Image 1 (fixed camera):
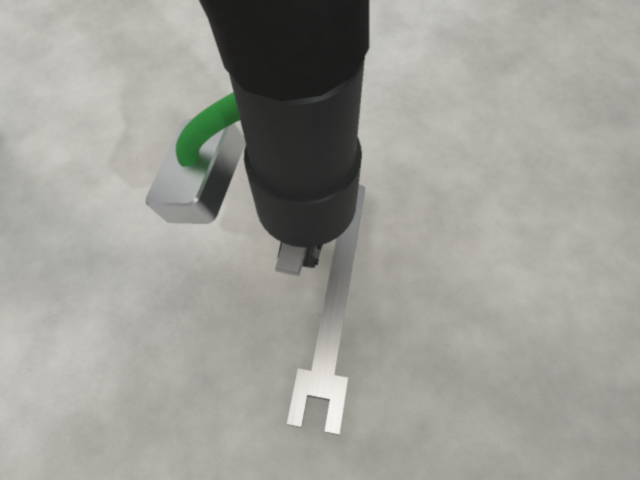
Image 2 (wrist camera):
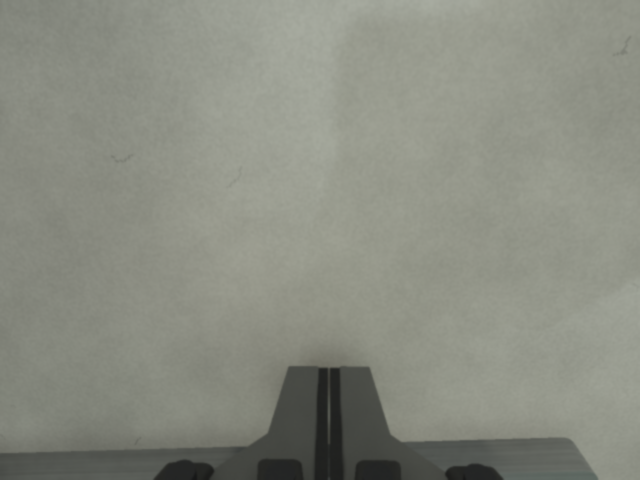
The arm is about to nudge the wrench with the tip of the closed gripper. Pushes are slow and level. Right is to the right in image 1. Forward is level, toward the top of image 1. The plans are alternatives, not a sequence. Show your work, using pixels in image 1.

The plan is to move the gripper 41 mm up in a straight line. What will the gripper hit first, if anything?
Path of the gripper's tip: (309, 247) to (307, 223)
Height above the table: 5 mm to 46 mm
Nothing is in the way.
Answer: Nothing

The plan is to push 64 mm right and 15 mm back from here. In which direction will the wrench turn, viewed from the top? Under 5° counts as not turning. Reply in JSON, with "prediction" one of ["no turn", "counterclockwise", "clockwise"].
Center of mass: (334, 306)
Path: (309, 247) to (392, 265)
Looking along the push, its line passes 42 mm left of the center of mass.
Pushing on the left turns it clockwise.
Answer: {"prediction": "clockwise"}
